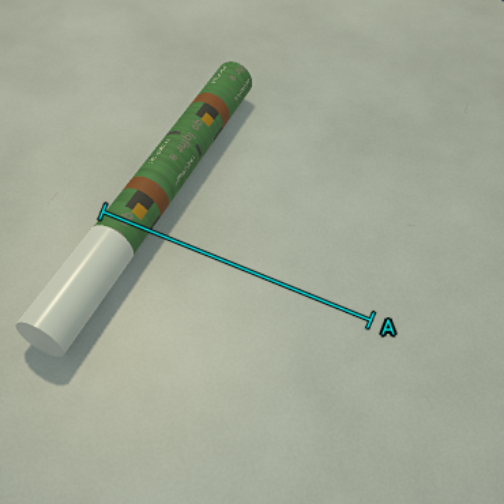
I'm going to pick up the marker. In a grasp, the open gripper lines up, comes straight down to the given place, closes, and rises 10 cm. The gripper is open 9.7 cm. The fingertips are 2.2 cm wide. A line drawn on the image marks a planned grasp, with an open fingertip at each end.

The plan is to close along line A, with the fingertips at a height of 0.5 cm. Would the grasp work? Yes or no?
Yes
